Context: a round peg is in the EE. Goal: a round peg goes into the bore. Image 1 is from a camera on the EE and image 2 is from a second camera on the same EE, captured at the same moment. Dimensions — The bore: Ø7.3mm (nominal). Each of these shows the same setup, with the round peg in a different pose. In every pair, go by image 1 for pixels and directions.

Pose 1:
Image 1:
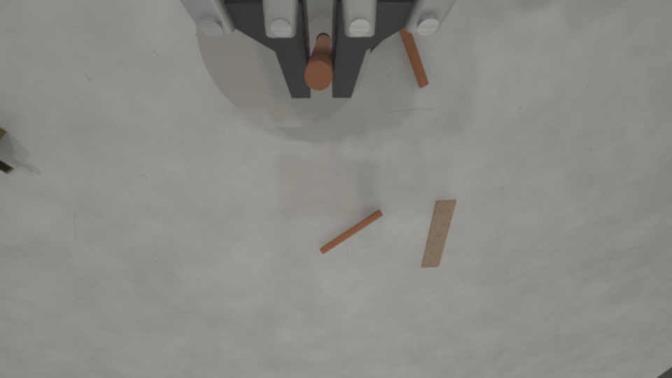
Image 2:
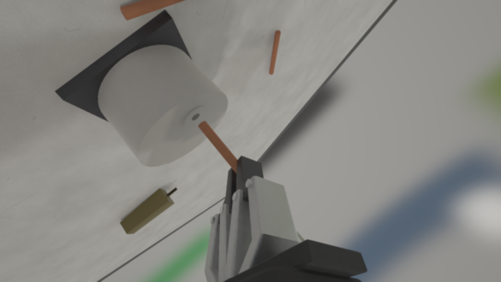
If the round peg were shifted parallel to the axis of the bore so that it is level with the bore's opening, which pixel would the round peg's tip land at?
(323, 41)

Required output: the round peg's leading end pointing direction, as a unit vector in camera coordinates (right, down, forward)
[0.01, -0.56, 0.83]

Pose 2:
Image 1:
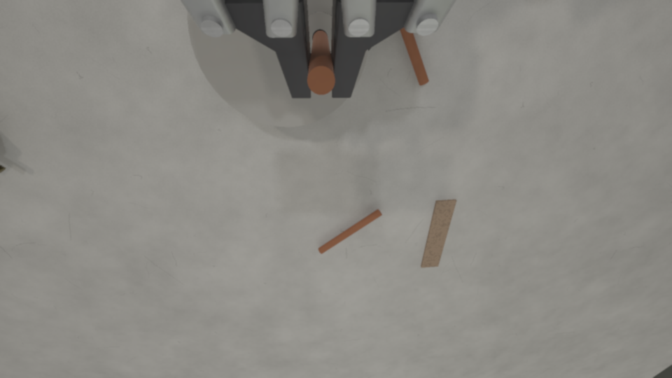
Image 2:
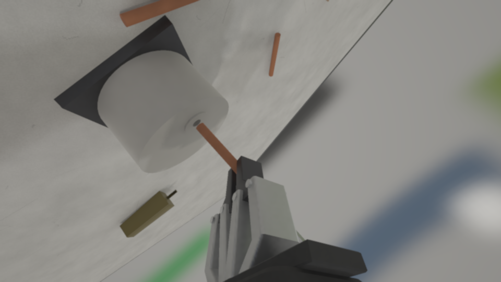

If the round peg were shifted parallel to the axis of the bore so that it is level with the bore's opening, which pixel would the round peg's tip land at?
(320, 38)

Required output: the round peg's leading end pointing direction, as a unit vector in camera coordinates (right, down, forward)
[-0.02, -0.59, 0.81]

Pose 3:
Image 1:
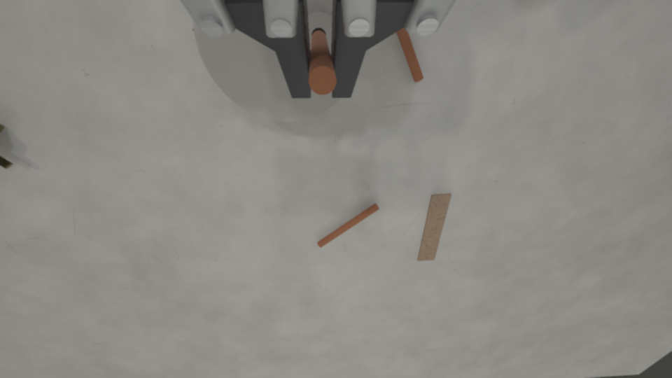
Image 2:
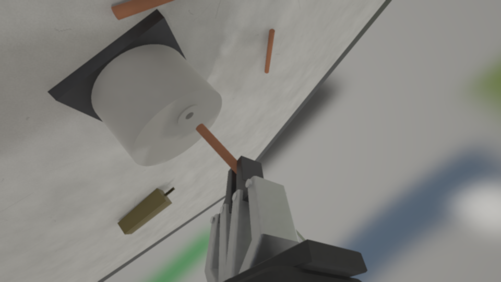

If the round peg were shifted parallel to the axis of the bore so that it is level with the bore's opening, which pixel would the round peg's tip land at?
(318, 35)

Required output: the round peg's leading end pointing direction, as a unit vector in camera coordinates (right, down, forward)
[-0.04, -0.59, 0.81]

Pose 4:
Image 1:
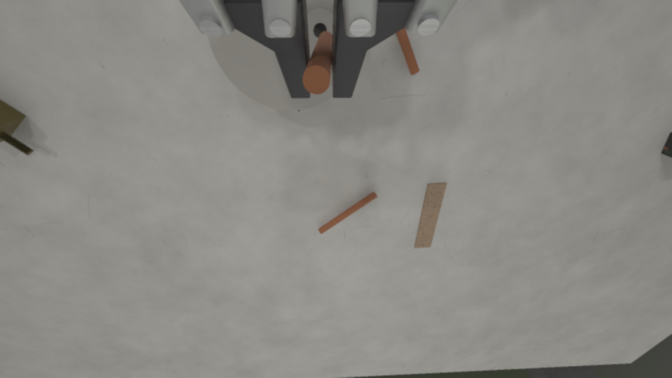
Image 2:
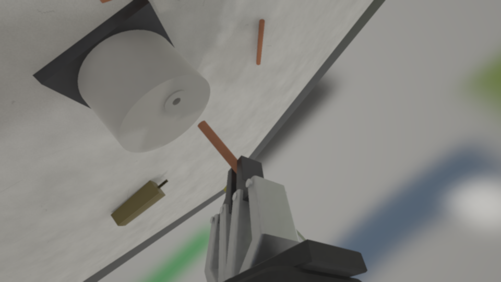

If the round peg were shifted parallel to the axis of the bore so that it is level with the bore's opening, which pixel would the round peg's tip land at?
(325, 31)

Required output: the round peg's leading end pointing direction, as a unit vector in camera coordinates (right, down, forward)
[0.03, -0.59, 0.81]
